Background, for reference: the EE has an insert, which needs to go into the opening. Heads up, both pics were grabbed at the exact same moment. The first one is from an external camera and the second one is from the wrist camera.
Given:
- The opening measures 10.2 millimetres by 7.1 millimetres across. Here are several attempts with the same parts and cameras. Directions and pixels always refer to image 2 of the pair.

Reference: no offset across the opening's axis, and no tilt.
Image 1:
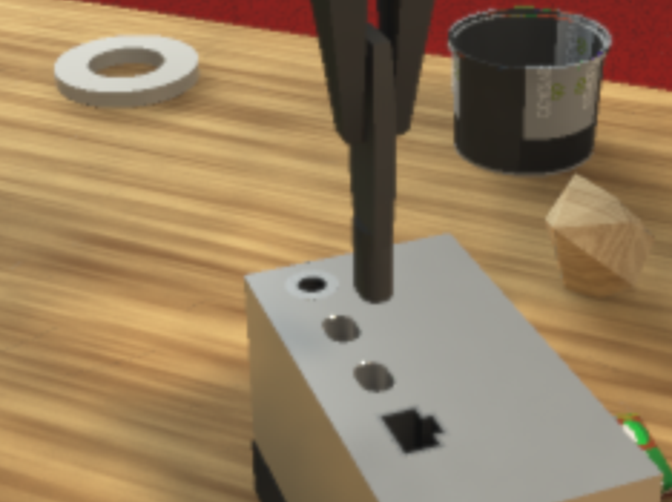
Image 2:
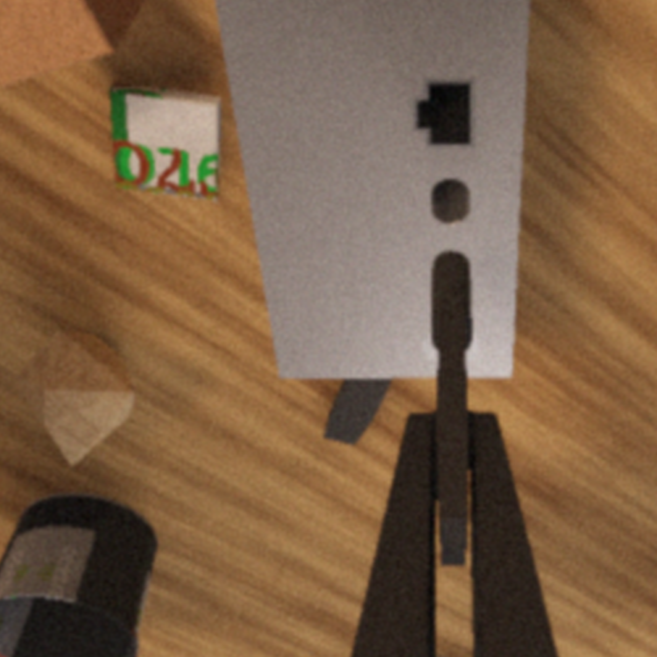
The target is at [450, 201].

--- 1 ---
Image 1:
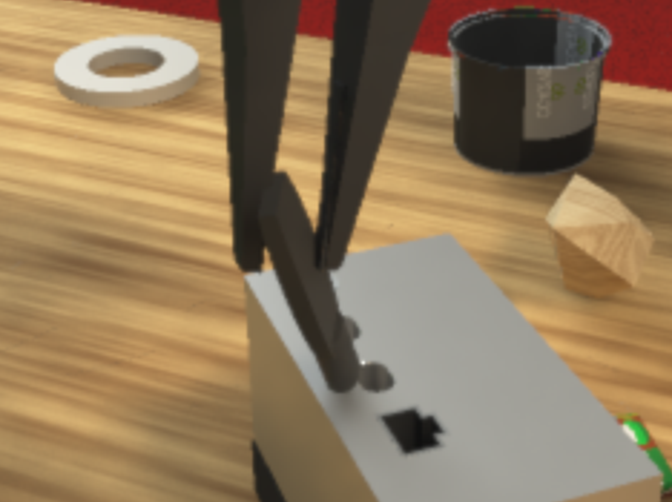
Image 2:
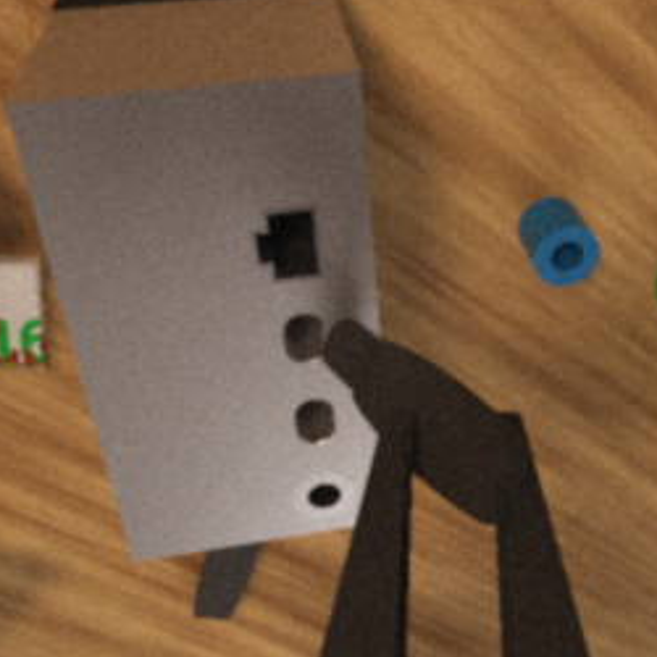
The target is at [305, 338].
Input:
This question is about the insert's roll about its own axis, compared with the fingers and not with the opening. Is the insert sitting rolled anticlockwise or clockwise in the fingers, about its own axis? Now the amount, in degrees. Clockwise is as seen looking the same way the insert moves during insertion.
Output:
25.0° clockwise
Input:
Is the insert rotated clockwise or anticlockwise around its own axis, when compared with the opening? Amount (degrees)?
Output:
30.6° clockwise
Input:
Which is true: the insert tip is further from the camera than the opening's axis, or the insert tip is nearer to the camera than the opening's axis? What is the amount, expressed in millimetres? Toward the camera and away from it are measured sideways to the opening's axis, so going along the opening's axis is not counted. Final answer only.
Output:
1.0 mm further
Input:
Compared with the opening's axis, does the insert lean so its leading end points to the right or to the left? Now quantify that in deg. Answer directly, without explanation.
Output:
18.2° left
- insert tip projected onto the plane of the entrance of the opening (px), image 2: [340, 337]

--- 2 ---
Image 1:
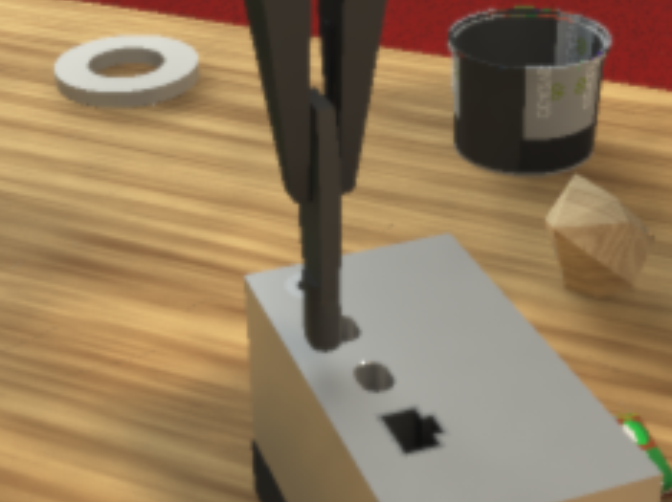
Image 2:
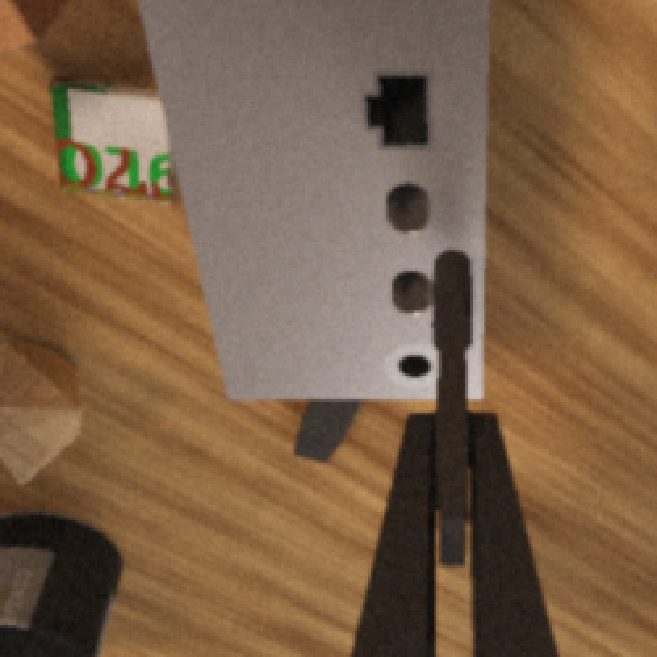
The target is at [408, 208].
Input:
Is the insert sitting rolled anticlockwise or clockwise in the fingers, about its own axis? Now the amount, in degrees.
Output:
0.0°
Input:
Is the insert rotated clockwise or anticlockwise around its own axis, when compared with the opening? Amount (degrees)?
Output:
0.0°
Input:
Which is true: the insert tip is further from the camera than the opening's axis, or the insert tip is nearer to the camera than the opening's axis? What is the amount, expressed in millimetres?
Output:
9.1 mm further
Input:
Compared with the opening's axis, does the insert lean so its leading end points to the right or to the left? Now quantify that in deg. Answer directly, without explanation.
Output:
0.2° right
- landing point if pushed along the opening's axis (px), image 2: [452, 252]

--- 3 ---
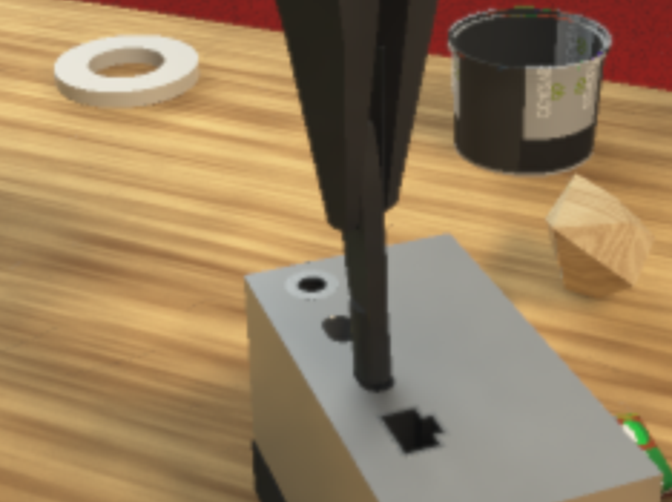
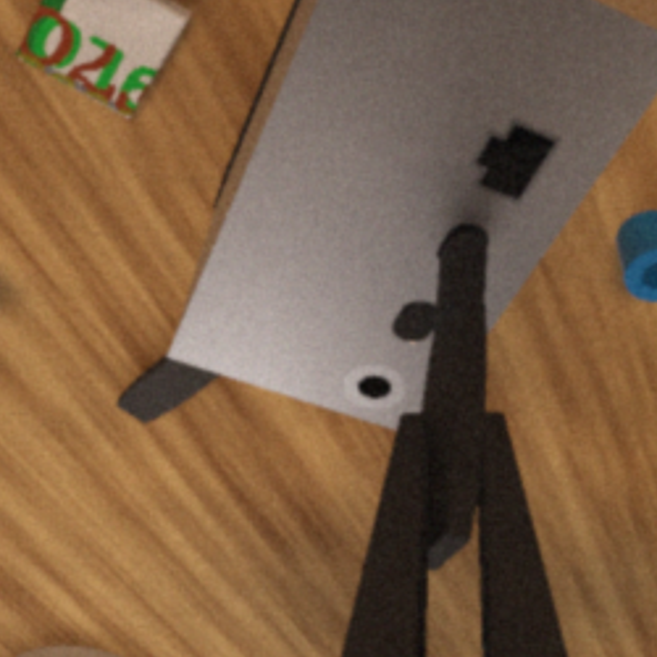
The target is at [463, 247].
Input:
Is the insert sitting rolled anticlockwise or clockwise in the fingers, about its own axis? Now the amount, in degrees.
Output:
26.1° clockwise
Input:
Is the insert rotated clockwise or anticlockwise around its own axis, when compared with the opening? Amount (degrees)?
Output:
0.1° anticlockwise
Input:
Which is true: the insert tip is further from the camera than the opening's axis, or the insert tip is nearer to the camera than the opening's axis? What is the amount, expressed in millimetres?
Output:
0.1 mm further
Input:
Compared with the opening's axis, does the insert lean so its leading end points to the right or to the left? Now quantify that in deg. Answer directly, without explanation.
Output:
4.2° right
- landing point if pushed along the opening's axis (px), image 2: [463, 247]
